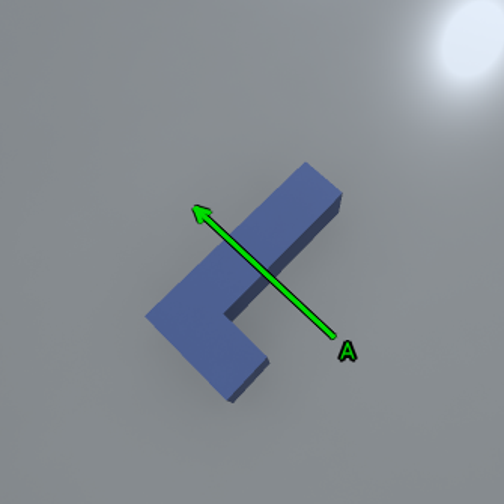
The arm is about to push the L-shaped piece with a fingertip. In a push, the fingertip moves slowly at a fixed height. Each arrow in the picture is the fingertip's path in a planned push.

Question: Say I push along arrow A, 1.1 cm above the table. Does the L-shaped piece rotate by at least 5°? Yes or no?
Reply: Yes
